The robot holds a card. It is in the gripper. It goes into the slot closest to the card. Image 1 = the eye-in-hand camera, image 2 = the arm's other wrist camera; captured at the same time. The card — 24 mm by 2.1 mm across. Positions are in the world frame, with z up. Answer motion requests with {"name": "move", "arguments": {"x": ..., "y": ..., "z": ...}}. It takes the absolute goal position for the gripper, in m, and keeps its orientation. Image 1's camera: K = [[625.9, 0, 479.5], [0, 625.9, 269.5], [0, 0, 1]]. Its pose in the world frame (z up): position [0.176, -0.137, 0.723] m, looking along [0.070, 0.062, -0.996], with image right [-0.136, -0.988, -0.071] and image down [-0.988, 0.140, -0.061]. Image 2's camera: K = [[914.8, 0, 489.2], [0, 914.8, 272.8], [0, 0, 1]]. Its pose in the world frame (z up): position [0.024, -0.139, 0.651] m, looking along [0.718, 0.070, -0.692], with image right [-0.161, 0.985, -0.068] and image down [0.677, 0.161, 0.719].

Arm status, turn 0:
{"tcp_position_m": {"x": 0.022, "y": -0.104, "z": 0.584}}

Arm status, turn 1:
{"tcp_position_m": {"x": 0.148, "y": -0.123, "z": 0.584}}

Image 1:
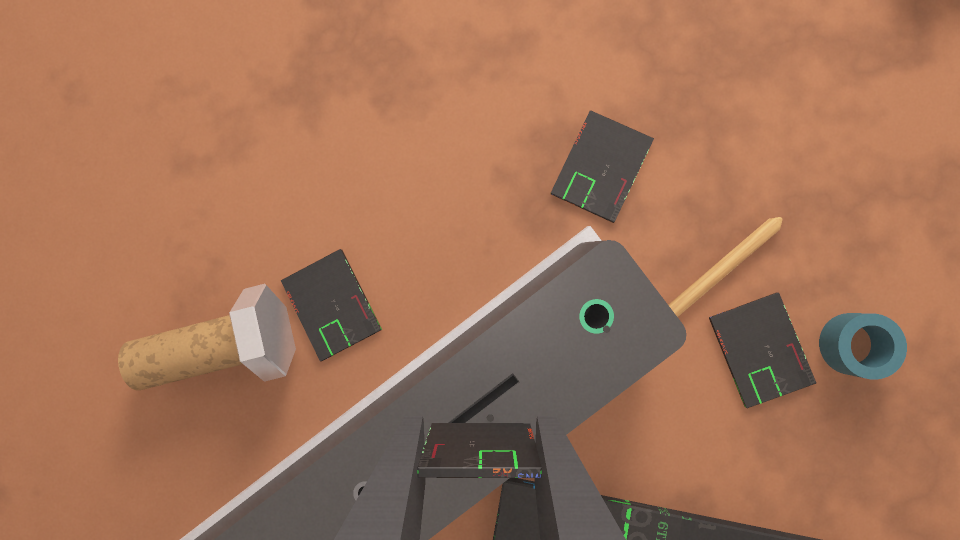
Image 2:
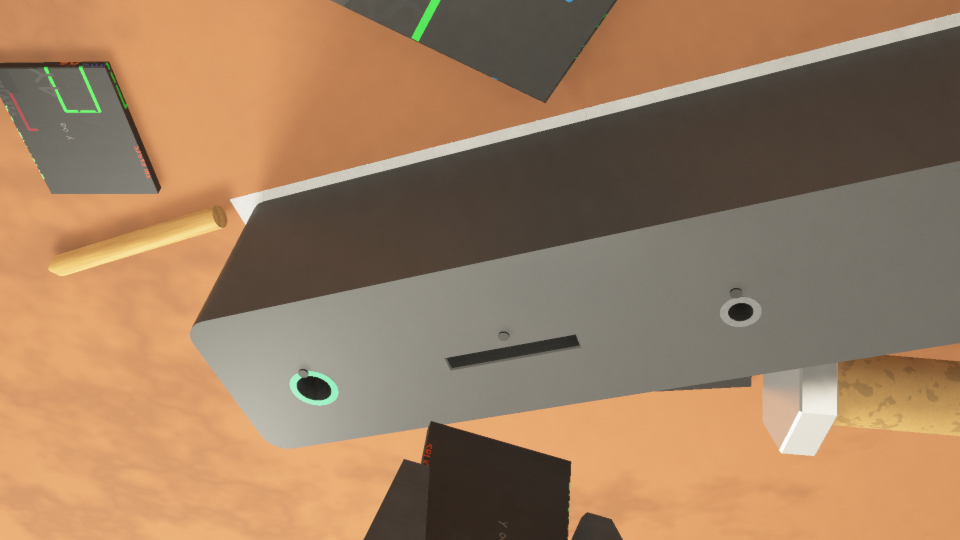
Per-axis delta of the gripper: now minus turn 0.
{"x": 0.126, "y": -0.019, "z": 0.000}
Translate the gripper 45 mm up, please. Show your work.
Now at {"x": 0.148, "y": -0.123, "z": 0.584}
Move by {"x": 0.000, "y": 0.000, "z": 0.045}
x: 0.148 + 0.000 = 0.148
y: -0.123 + 0.000 = -0.123
z: 0.584 + 0.045 = 0.629
Answer: {"name": "move", "arguments": {"x": 0.148, "y": -0.123, "z": 0.629}}
